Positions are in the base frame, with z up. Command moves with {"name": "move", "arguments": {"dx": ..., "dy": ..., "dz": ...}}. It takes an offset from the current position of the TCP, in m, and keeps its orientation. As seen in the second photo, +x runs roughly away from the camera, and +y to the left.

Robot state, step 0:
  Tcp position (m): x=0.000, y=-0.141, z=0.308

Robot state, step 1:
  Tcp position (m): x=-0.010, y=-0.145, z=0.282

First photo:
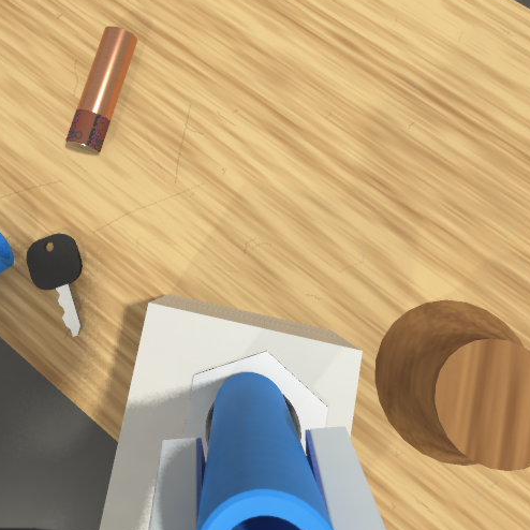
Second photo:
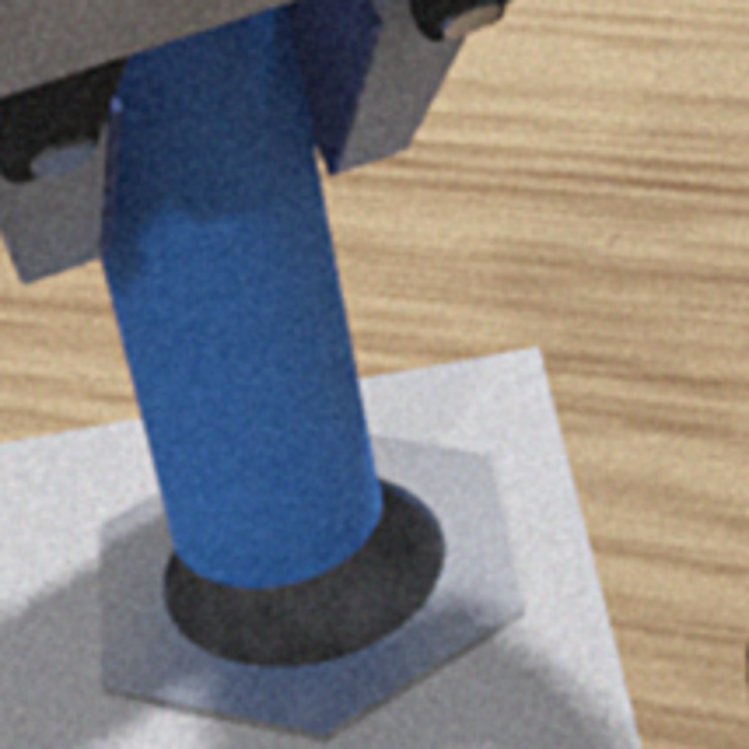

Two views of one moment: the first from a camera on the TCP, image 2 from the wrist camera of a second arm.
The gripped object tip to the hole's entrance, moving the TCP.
{"name": "move", "arguments": {"dx": -0.006, "dy": -0.002, "dz": -0.002}}
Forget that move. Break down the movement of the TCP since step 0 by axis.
x=-0.010, y=-0.004, z=-0.026
